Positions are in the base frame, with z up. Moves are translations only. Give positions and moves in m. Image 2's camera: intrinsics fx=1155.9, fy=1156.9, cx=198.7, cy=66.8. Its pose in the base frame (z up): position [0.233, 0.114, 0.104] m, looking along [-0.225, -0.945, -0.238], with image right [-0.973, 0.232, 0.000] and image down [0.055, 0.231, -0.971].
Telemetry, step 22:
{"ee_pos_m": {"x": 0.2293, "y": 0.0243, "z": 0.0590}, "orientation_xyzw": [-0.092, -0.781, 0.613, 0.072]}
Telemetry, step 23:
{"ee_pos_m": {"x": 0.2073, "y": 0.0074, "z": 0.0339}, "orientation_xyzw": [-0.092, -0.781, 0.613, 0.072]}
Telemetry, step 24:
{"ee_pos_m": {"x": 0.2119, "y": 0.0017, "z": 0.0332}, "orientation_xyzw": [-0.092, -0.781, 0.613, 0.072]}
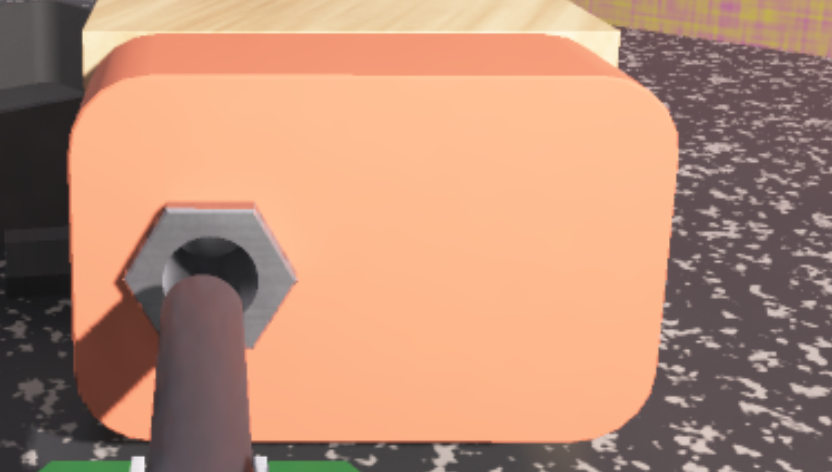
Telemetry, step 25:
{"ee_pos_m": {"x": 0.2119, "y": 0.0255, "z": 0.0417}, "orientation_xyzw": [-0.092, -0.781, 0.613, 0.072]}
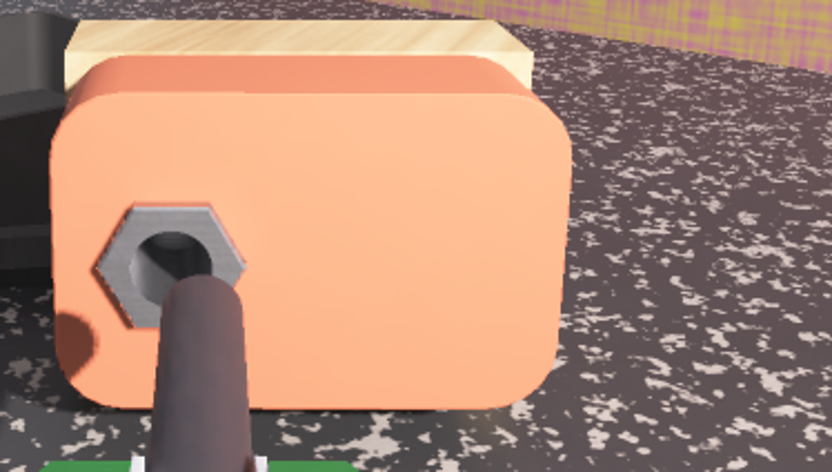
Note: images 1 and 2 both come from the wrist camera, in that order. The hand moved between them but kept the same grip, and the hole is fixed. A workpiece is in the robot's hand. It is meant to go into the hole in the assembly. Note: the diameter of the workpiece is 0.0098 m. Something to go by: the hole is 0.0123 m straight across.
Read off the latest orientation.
[-0.092, -0.781, 0.613, 0.072]
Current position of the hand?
{"x": 0.2119, "y": 0.0255, "z": 0.0417}
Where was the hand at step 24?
{"x": 0.2119, "y": 0.0017, "z": 0.0332}
